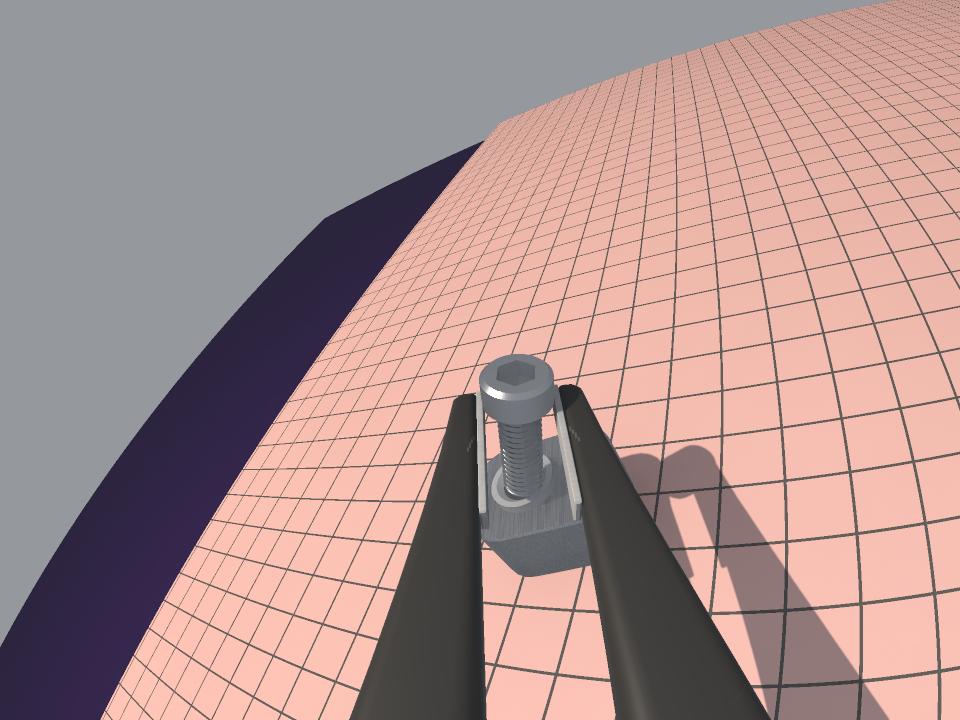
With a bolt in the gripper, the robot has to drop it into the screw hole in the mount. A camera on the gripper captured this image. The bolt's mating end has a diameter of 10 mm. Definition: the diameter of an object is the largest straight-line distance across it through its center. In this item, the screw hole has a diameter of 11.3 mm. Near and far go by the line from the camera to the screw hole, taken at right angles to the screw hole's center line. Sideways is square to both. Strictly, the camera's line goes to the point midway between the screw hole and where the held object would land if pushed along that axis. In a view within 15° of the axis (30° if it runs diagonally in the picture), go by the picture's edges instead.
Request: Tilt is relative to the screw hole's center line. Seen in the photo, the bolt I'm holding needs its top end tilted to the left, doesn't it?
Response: Yes
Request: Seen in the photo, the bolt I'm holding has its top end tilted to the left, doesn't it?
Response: No
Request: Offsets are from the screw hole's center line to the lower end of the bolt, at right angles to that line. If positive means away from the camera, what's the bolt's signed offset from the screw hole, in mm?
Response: -4.8 mm
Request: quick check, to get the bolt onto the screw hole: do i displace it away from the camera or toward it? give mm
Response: away from the camera, 4.8 mm
